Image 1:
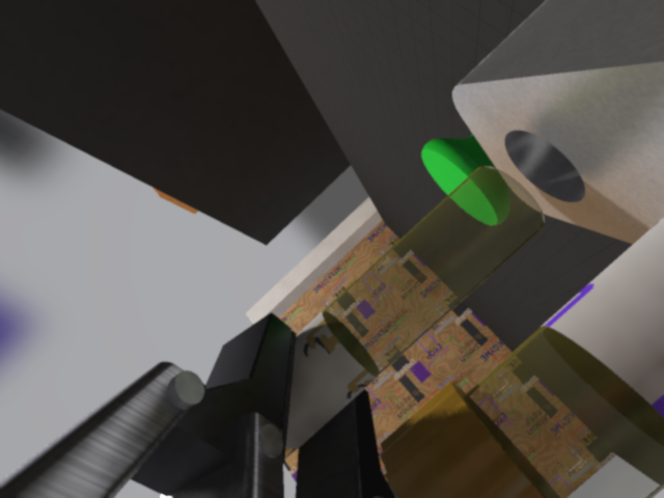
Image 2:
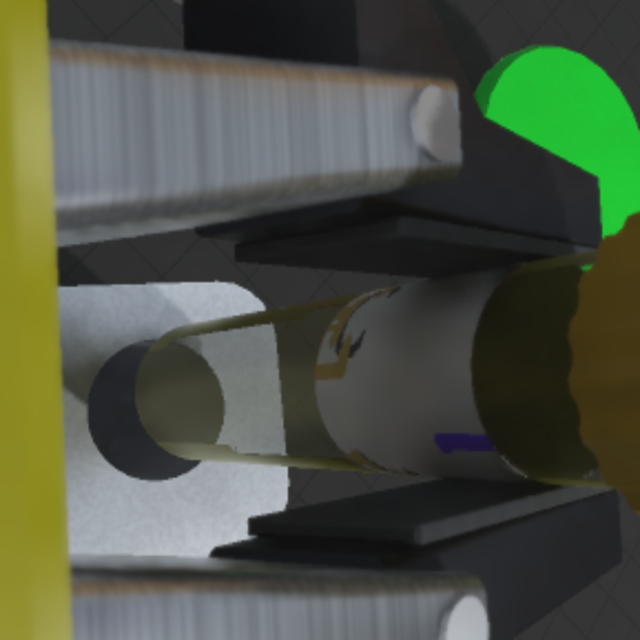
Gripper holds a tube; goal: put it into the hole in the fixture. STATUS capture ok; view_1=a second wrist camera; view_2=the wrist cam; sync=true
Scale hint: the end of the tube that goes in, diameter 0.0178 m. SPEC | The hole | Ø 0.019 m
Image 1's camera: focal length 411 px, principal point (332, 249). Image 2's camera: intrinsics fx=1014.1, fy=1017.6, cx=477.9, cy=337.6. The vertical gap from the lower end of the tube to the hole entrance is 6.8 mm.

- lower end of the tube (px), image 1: (512, 195)
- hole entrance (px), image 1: (542, 167)
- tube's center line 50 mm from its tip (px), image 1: (335, 356)
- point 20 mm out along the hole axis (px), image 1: (466, 236)
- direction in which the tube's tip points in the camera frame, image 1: [0.73, -0.68, -0.07]
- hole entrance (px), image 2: (158, 409)
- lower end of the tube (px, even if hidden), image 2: (198, 391)
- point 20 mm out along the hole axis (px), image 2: (222, 408)
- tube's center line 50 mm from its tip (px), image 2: (424, 378)
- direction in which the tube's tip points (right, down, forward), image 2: [-0.63, 0.06, 0.77]
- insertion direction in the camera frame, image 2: [-0.63, 0.06, 0.78]
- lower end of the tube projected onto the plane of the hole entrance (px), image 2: (178, 392)
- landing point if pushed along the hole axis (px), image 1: (536, 172)
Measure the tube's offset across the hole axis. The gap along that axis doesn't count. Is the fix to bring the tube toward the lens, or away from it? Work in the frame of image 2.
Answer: Toward the lens, 2.8 mm.
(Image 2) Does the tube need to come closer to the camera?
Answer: Yes.
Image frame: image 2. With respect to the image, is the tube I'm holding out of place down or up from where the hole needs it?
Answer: up
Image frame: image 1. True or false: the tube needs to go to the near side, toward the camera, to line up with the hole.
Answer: True
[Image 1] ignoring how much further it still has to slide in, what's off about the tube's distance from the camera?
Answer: it's too far
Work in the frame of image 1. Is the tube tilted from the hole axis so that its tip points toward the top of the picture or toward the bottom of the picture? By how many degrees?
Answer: down, 0.3°
